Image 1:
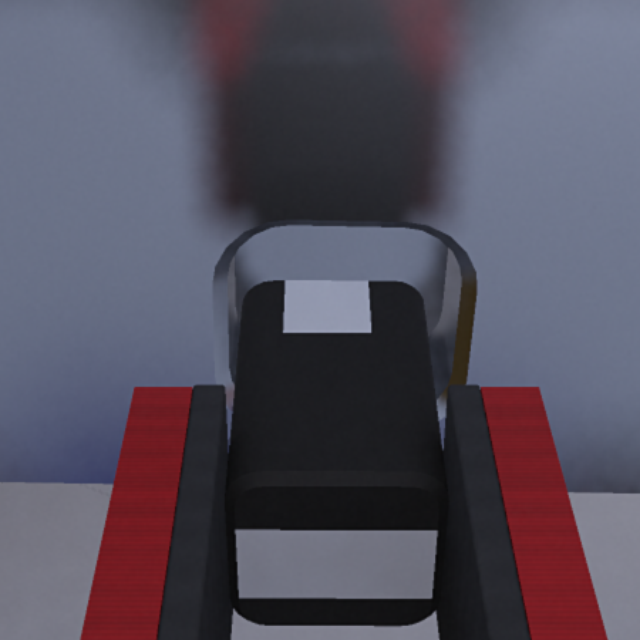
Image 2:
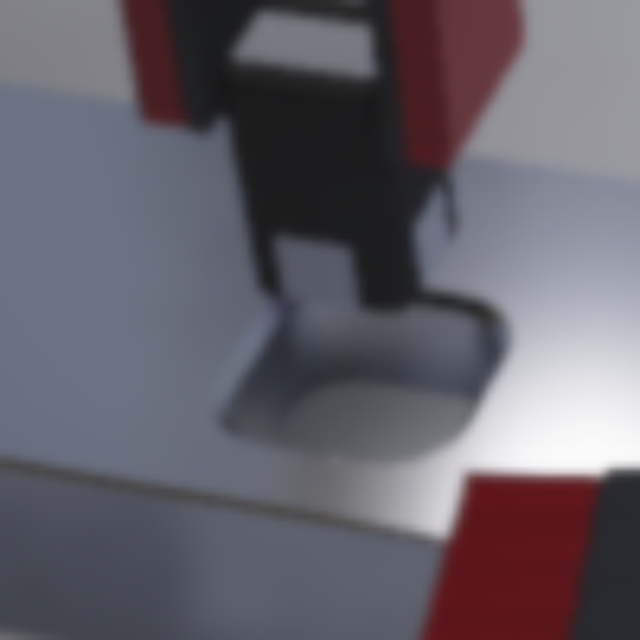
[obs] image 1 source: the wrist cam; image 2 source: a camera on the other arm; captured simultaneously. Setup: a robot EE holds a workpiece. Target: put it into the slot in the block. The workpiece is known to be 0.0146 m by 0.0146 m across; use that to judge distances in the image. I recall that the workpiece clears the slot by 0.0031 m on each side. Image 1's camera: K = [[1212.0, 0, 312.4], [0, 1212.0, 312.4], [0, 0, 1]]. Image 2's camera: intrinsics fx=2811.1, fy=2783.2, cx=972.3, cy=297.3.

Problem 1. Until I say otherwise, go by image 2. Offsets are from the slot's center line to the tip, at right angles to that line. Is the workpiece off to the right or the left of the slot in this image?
The right
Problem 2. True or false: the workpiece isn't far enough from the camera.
False
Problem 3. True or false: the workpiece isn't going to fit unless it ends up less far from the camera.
True
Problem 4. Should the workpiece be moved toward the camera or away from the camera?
toward the camera
